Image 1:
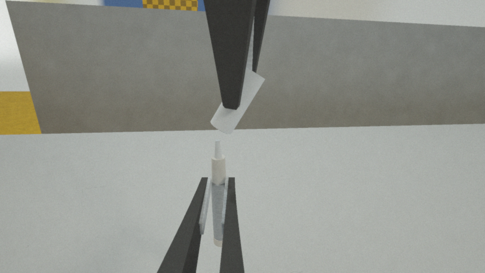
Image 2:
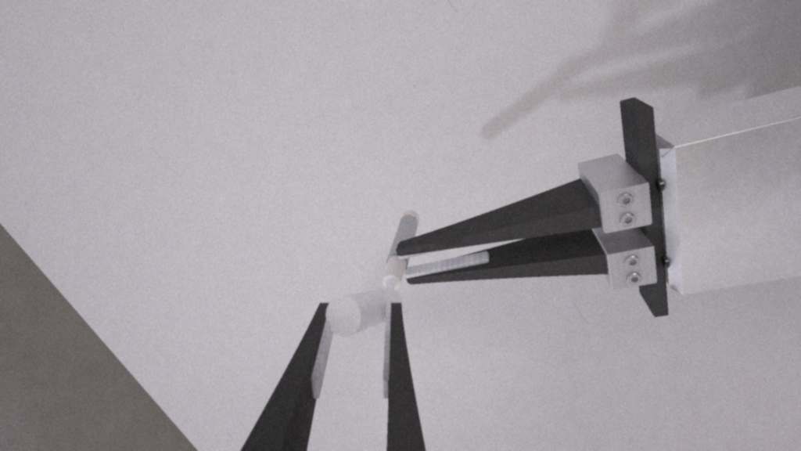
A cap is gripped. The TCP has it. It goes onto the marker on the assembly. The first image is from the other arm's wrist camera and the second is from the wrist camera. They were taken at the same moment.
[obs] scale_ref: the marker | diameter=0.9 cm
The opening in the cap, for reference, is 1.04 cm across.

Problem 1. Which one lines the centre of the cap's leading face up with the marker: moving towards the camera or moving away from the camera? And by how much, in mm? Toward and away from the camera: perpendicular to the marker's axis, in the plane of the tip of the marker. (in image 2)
Away, 3.3 mm
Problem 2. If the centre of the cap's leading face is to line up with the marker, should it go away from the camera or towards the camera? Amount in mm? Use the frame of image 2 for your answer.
Away, 3.3 mm
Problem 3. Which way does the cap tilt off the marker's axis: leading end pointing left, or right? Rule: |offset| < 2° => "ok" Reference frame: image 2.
Right
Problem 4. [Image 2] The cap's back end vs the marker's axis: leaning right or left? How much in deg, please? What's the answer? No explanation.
Left, 22.1°
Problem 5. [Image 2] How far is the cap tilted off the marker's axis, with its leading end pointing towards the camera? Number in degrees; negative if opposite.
-24.2
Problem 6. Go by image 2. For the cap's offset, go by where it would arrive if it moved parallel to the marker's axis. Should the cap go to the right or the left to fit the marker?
It should go to the left.
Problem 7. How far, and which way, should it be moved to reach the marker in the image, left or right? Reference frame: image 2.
1.1 mm left
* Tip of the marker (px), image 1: (217, 140)
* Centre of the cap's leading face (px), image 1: (220, 127)
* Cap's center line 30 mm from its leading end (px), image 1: (249, 80)
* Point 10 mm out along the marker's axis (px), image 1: (216, 123)
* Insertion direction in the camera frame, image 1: [0.00, 0.91, 0.41]
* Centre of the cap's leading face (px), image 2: (387, 304)
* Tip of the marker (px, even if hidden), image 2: (387, 297)
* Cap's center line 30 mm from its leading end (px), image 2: (350, 314)
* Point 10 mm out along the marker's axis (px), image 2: (382, 311)
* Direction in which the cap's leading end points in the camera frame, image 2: [0.40, 0.04, 0.91]
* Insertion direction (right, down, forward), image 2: [0.15, -0.46, 0.88]
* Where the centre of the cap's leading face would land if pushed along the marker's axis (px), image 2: (391, 291)
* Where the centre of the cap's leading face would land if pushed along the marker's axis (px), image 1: (221, 142)
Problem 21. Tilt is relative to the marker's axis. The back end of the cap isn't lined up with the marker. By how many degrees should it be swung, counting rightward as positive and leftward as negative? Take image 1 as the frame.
-32.0°
